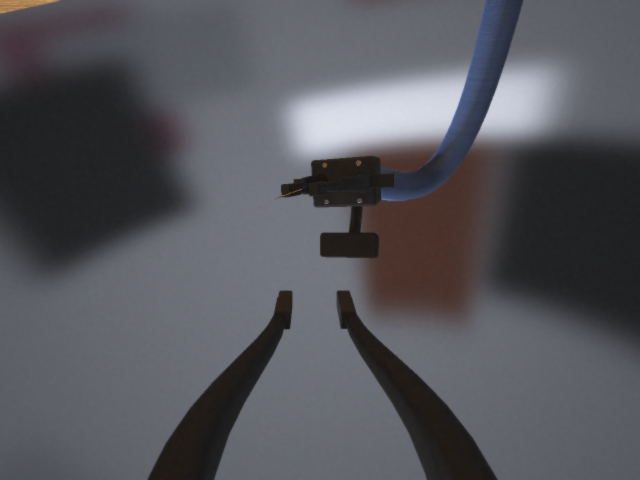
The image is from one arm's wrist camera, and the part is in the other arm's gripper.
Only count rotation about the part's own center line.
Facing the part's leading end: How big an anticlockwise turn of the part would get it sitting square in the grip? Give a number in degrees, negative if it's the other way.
-15
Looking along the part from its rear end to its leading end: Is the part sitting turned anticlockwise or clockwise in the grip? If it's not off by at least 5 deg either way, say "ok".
Clockwise
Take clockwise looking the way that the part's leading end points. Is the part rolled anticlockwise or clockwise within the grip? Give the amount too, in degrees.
Clockwise, 15 deg
